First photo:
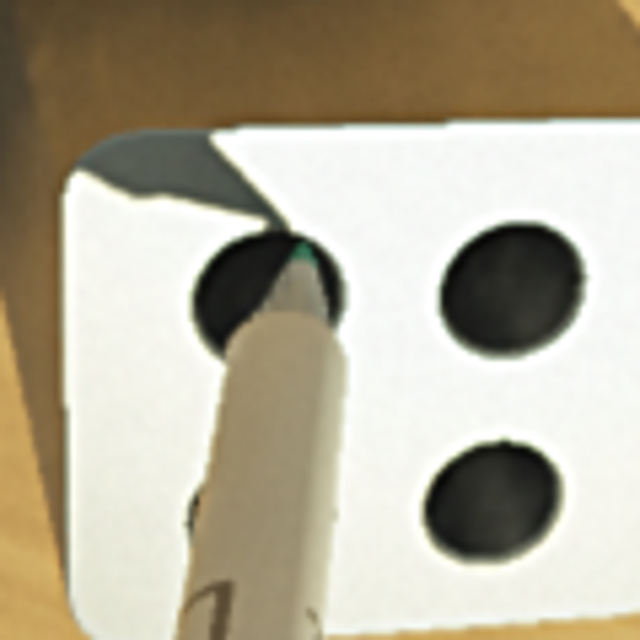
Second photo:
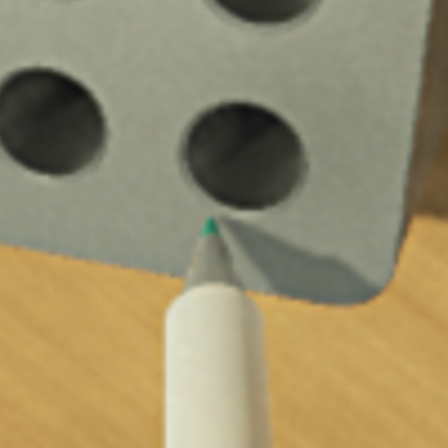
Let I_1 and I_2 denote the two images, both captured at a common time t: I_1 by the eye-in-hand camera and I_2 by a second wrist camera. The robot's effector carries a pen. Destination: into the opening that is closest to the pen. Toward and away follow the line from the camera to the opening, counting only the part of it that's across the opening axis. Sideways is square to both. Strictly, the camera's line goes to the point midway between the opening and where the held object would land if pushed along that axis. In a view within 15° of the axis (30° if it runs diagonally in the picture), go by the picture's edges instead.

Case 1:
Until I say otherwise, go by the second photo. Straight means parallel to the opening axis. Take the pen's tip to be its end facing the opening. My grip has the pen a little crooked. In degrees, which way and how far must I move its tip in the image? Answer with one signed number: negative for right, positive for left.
-13.6°
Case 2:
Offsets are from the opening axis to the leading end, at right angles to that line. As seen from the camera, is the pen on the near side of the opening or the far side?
far
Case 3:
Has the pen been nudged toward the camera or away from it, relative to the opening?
Away from it
